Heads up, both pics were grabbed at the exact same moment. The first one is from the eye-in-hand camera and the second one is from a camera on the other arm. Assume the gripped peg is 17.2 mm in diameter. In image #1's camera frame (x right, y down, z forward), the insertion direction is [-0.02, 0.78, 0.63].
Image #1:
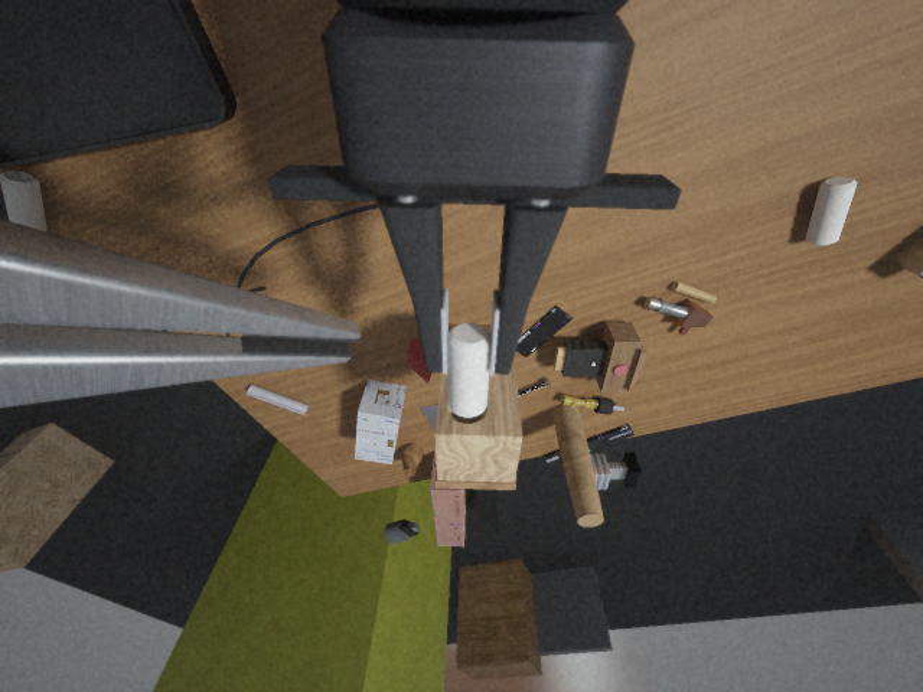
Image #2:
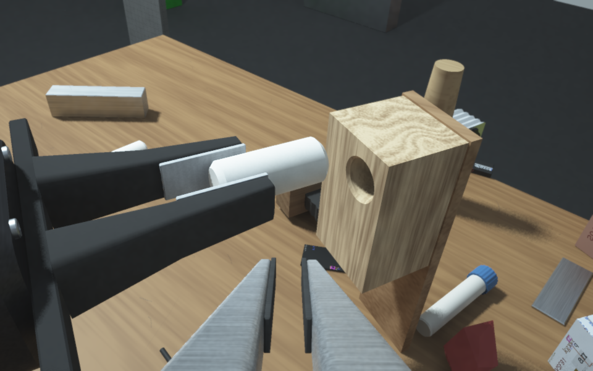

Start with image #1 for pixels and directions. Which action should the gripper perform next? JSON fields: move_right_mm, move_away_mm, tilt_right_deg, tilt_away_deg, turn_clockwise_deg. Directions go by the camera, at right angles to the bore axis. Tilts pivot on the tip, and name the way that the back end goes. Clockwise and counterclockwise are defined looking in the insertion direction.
{"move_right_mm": 0.0, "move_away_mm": 16.8, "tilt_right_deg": 0, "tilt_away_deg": 0, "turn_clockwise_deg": 0}
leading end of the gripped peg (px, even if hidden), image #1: (467, 405)
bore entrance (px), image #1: (467, 408)
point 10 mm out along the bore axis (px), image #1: (467, 395)
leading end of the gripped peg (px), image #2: (319, 158)
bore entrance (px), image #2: (359, 179)
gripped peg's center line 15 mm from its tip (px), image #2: (283, 168)
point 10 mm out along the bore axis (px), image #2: (338, 186)
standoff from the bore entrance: 20.6 mm
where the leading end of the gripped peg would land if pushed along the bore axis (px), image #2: (365, 146)
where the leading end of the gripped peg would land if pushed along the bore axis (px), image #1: (466, 434)

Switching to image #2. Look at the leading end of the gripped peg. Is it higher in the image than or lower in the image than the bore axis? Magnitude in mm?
higher, 12.4 mm

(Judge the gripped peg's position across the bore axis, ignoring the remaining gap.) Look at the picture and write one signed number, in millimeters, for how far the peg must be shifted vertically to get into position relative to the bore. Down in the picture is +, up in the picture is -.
+12.4 mm
